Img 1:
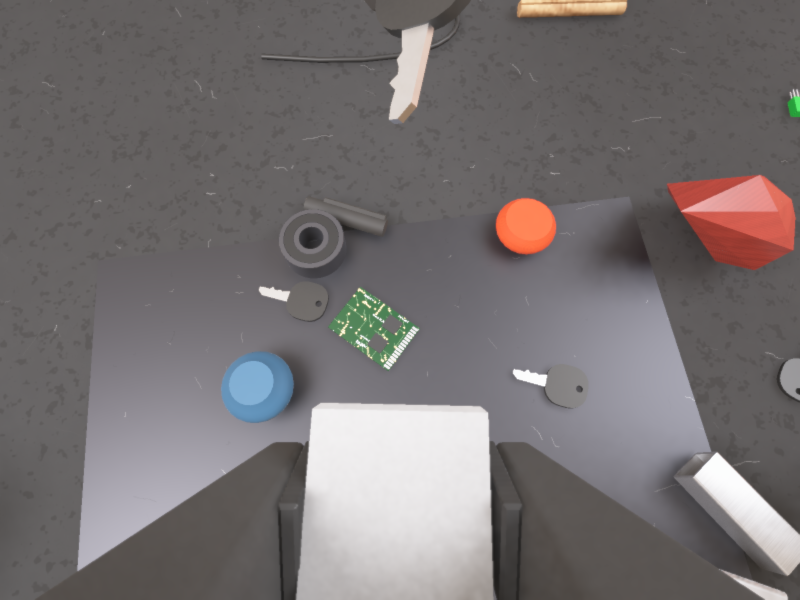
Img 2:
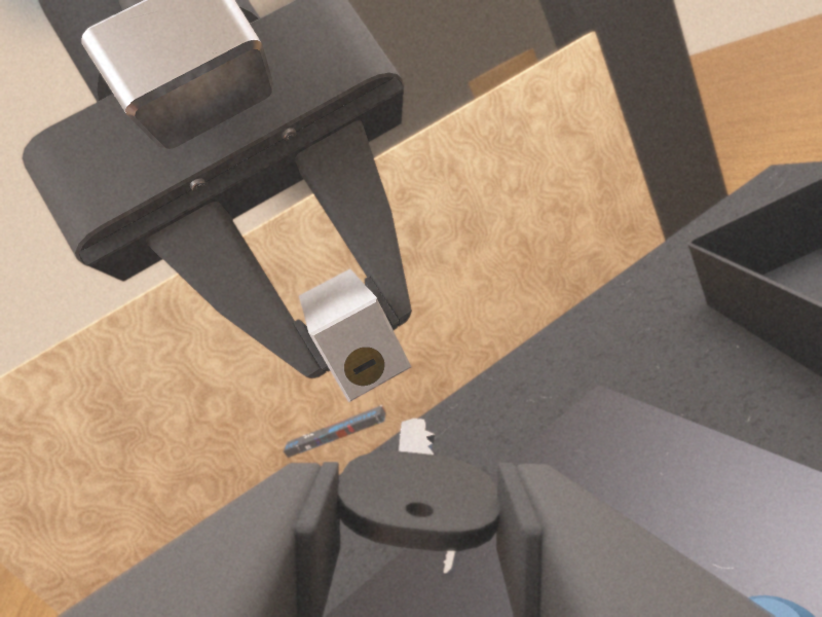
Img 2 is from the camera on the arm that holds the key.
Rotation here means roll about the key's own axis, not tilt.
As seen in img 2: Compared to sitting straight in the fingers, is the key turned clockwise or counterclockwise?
Clockwise
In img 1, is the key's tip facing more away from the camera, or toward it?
Toward
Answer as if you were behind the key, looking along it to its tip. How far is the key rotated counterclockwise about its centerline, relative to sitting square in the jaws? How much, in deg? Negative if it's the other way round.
-6.1
